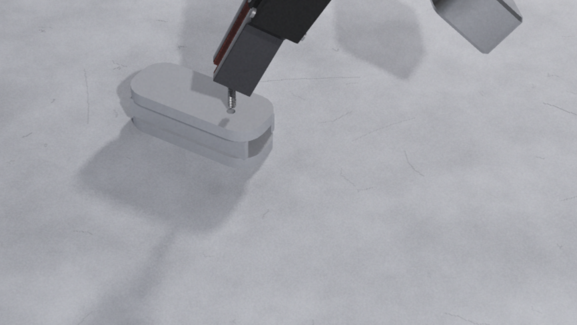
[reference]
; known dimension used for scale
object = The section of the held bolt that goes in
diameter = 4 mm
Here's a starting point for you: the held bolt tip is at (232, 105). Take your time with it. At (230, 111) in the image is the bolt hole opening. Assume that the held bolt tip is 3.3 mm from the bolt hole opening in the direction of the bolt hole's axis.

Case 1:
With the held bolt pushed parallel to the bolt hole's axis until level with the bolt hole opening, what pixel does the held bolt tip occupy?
(232, 111)
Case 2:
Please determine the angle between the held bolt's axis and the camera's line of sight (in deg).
43.8°
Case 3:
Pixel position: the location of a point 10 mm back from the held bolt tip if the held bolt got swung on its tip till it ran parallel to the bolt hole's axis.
(231, 89)
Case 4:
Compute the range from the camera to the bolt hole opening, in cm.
55.2 cm
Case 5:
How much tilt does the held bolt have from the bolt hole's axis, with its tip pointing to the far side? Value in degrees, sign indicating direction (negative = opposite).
+9.2
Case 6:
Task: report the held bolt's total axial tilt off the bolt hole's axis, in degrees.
9.2°
